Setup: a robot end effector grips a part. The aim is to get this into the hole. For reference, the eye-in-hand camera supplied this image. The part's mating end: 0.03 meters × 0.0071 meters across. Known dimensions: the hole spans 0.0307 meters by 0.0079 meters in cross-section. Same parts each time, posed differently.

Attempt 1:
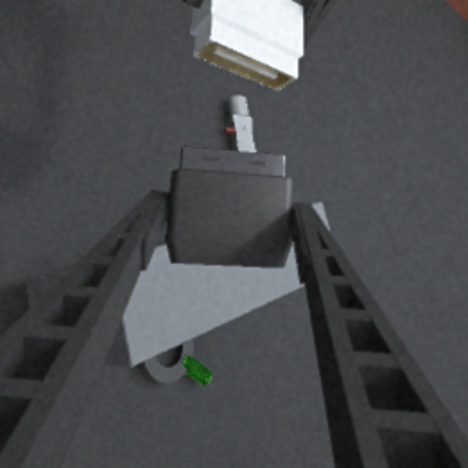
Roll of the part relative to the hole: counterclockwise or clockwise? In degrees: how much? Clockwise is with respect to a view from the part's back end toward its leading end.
23 degrees counterclockwise

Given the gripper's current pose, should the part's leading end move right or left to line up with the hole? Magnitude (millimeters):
3 mm right

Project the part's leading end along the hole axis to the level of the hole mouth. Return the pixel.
[239, 63]

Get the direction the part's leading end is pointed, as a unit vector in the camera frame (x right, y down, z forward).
[0.04, -0.94, 0.33]

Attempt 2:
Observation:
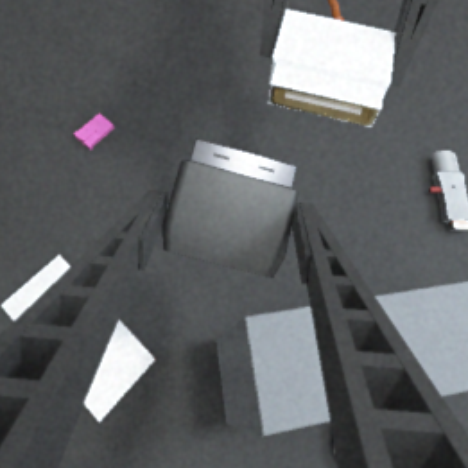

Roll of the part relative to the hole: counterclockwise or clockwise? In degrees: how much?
10 degrees clockwise

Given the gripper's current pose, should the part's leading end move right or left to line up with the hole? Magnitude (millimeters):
19 mm right

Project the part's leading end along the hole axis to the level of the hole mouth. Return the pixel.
[262, 93]

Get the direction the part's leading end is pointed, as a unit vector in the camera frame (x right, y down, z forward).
[0.23, -0.92, 0.31]

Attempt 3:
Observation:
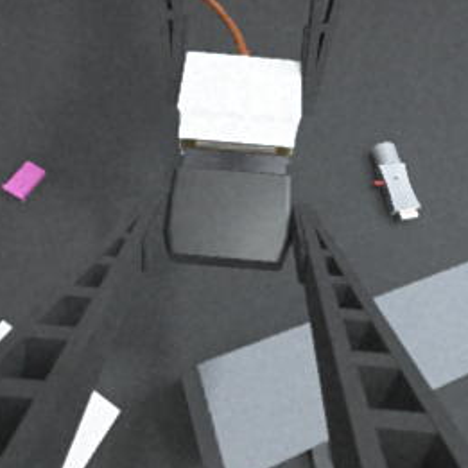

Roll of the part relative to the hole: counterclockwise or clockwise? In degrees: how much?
0 degrees

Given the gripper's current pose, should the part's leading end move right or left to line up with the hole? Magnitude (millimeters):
0 mm

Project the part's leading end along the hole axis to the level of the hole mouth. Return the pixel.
[235, 150]

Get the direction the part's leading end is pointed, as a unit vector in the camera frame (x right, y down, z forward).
[0.07, -0.84, 0.54]
